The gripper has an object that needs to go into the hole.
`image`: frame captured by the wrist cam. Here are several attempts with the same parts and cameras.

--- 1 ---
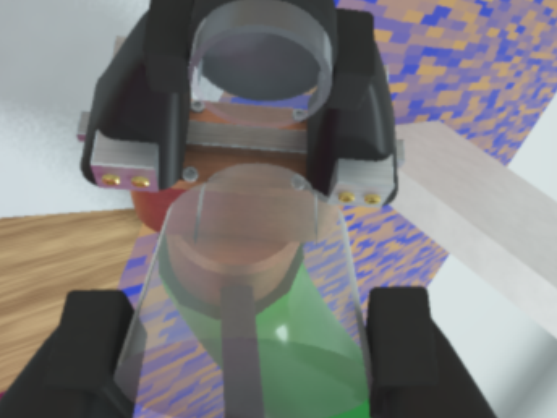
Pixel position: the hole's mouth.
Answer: (260, 81)
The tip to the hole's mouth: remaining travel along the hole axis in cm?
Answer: 2.37 cm

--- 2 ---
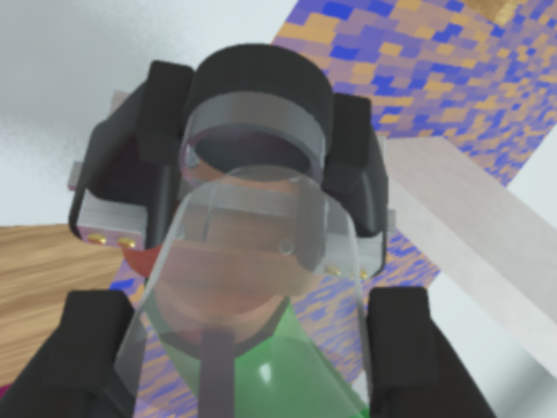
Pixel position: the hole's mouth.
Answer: (251, 171)
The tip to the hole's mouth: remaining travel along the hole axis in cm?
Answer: 0.72 cm

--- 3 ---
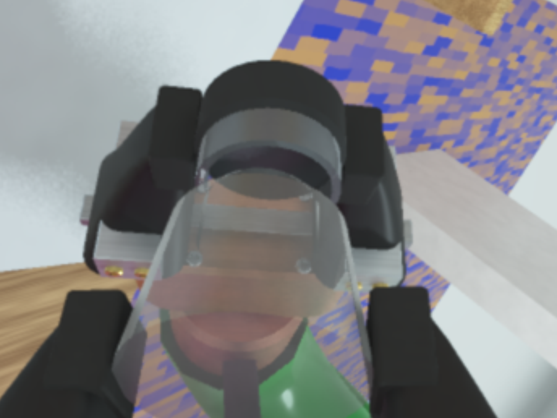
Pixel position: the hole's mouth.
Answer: (268, 188)
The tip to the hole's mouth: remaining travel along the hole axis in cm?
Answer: 0.37 cm

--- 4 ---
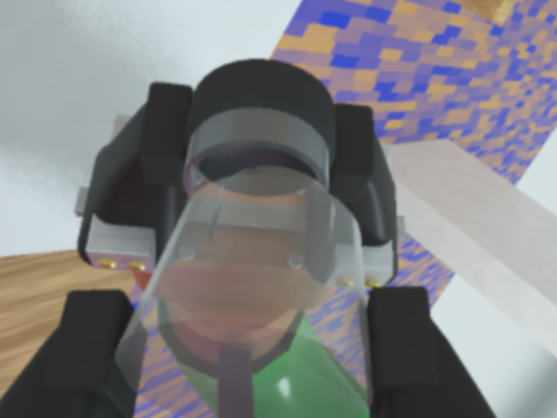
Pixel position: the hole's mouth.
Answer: (256, 187)
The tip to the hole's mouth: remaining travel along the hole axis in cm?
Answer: 0.44 cm

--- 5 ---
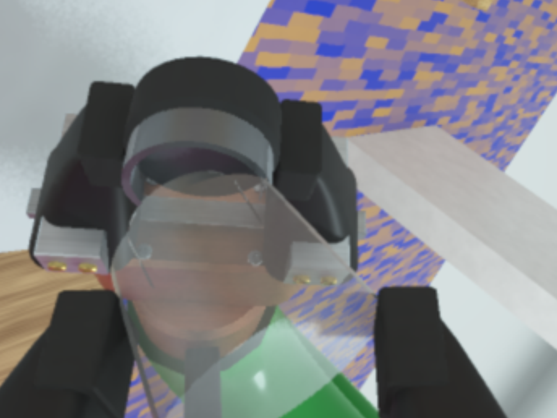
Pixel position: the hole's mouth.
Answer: (197, 188)
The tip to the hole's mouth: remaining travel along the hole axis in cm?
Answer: 0.63 cm

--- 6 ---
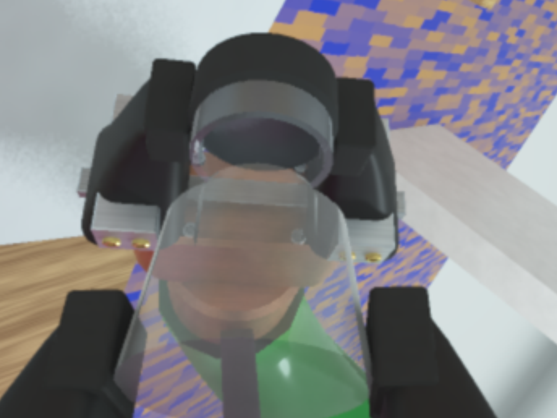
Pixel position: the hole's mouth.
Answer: (261, 159)
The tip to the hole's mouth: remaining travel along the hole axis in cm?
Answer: 1.01 cm

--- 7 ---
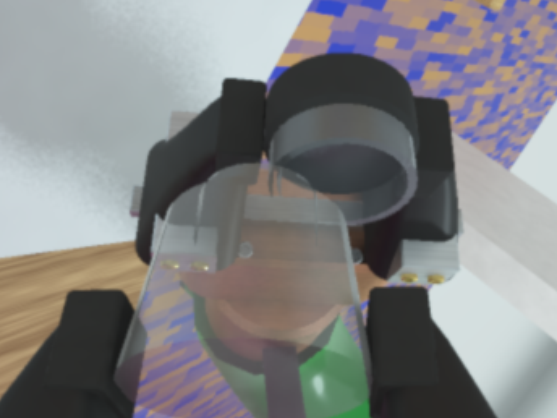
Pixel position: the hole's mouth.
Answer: (342, 185)
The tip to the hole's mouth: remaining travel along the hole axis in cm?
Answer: 0.22 cm

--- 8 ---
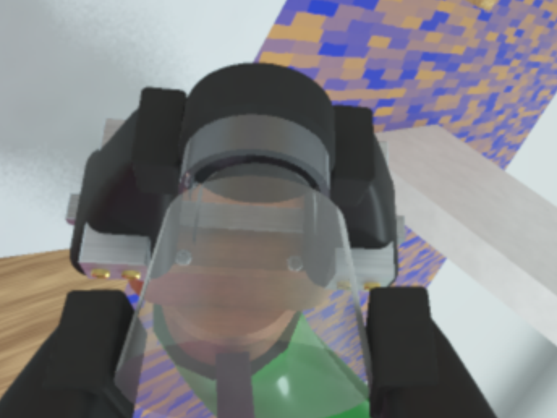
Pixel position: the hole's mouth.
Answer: (254, 196)
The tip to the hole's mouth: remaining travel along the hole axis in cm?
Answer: 0.02 cm
